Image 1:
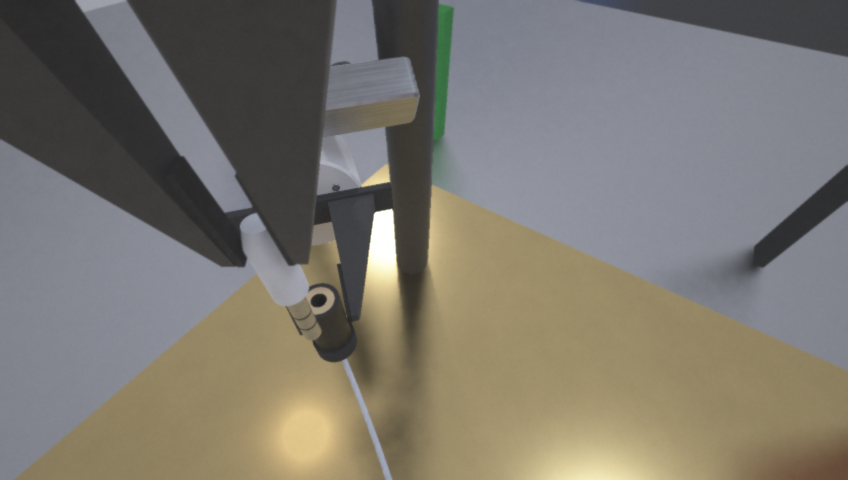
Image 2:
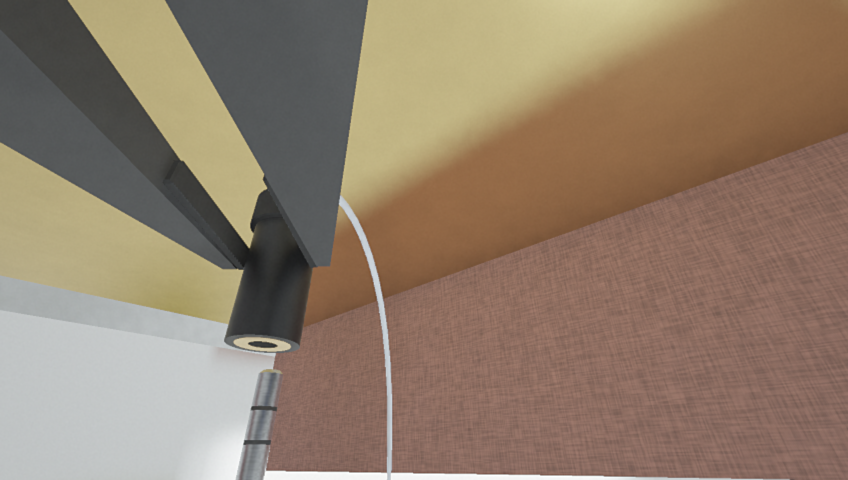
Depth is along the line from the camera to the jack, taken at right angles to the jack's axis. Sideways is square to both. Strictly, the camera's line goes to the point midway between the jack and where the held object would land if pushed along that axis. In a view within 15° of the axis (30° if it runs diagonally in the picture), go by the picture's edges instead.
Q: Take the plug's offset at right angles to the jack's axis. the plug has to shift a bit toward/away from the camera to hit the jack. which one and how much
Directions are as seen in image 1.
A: away, 14 mm
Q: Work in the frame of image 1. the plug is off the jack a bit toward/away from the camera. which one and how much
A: toward, 14 mm
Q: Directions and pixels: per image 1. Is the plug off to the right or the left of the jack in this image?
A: The left
